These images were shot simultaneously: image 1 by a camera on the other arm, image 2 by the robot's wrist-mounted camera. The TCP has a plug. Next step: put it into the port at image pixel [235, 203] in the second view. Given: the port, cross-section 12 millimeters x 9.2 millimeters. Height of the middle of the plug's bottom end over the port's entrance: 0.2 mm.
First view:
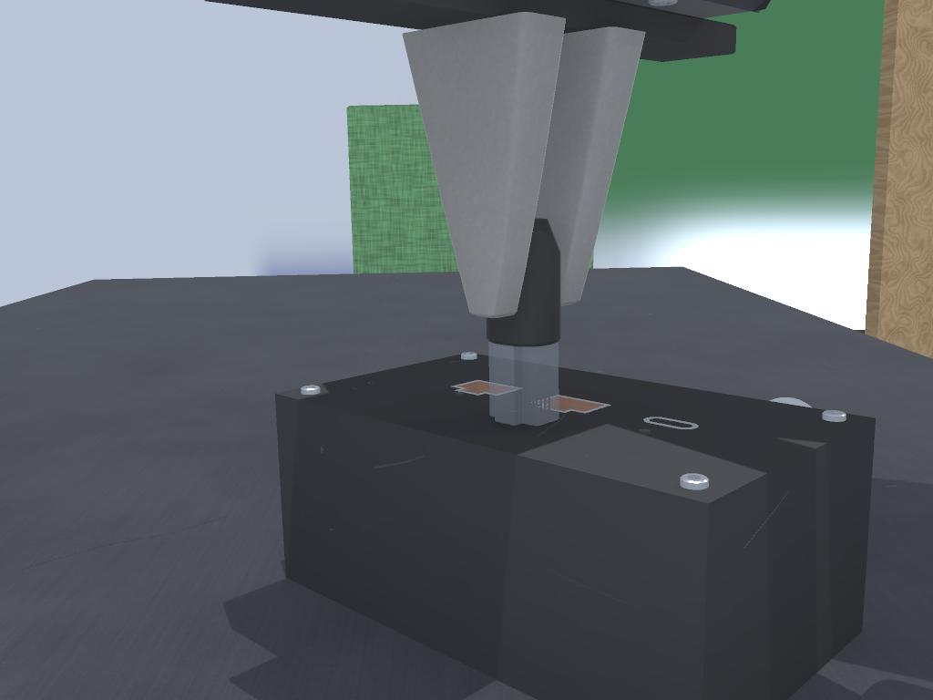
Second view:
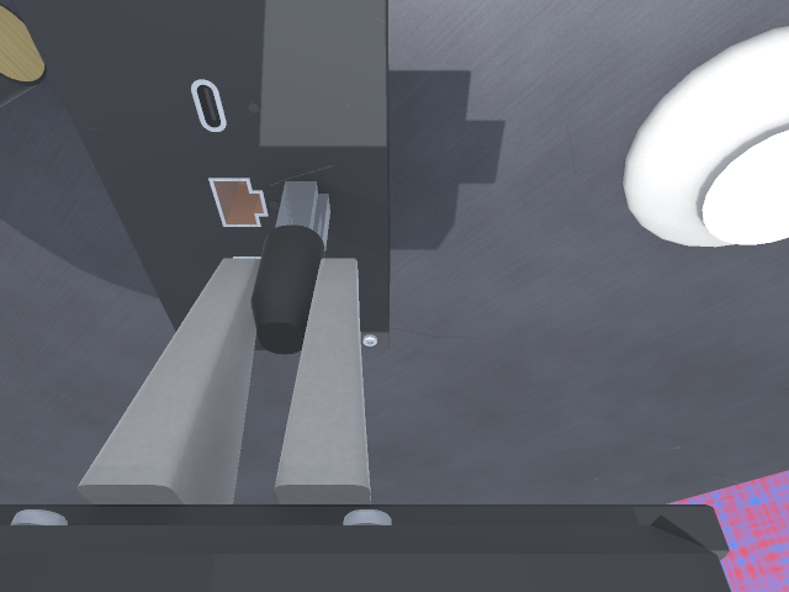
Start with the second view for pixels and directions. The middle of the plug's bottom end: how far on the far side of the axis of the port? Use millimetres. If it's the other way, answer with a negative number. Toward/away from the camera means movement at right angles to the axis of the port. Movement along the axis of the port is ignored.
-6
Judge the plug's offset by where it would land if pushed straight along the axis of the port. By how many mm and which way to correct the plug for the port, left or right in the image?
14 mm left
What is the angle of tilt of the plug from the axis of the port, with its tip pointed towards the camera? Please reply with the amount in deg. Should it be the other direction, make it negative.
0
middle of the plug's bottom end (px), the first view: x=523, y=418
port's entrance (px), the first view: x=570, y=403
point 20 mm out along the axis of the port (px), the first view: x=571, y=305
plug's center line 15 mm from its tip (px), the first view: x=523, y=340
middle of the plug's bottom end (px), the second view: x=304, y=202
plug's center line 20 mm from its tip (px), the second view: x=293, y=267
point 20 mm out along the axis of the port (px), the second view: x=216, y=268
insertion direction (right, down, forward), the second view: [0.00, -0.75, 0.66]
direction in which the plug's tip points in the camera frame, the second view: [0.00, -0.75, 0.66]
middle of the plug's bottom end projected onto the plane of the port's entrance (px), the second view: x=304, y=201
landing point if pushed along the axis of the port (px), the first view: x=523, y=419
